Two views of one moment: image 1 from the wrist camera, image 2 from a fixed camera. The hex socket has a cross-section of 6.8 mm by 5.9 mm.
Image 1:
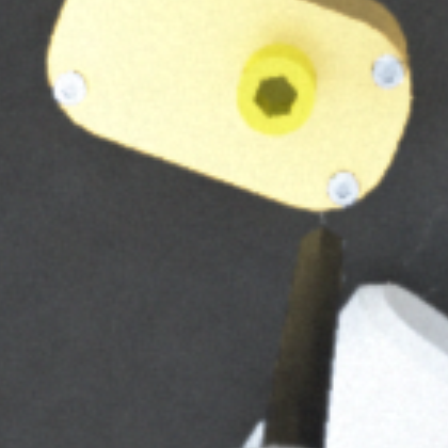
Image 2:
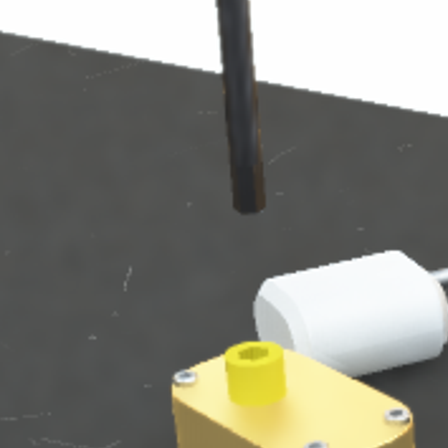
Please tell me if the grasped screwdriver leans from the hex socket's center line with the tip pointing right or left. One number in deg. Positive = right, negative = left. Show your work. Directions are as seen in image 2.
Tip at [250, 209]
30 mm back along its center line: [237, 58]
If it were straight, that would be at [235, 58]
The difference has a component of 2.2 px right
At about 5.35 px/mm, that's 2.2 / 5.35 = 0.4 mm
Its back end leans asin(0.4 / 30) = 1° that way, so its tip points left
Final answer: -1
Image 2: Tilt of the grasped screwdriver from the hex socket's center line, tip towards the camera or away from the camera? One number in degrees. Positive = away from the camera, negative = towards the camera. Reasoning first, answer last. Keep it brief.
Tip at [250, 209]
30 mm back along its center line: [237, 58]
If it were straight, that would be at [235, 58]
The difference has a component of 1.1 px towards the camera
At about 1.46 px/mm, that's 1.1 / 1.46 = 0.8 mm
Its back end leans asin(0.8 / 30) = 2° that way, so its tip points away from the camera
Final answer: +2
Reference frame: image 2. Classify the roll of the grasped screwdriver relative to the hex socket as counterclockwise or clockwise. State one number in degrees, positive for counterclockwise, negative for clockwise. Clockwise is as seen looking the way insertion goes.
+20
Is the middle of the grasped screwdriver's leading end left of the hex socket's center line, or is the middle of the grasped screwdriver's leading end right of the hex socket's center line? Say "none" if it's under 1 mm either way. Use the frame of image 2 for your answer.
Right
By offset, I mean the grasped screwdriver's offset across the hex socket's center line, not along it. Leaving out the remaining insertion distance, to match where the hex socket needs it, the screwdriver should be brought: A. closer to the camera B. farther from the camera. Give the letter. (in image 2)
A
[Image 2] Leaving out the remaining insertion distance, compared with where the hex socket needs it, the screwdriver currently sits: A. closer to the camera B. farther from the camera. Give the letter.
B
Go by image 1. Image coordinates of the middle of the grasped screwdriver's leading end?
[322, 249]
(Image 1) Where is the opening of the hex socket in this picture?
[275, 96]
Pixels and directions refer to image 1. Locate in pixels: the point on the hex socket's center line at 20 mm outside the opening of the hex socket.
[266, 138]
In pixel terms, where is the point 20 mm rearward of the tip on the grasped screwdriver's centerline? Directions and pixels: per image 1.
[313, 311]
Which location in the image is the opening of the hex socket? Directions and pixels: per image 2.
[253, 353]
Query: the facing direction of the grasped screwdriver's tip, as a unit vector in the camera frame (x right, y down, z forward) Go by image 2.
[0.10, 0.85, 0.51]
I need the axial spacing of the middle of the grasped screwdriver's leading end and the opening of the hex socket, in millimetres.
23.6
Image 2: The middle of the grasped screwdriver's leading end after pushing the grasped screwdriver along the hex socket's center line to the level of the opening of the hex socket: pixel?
[260, 321]
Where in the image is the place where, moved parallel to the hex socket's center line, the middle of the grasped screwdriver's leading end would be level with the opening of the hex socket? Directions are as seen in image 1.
[326, 188]
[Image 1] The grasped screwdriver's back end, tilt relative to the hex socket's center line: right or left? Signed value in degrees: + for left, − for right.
+2
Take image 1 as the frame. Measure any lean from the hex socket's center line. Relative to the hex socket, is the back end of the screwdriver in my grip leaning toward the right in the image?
No
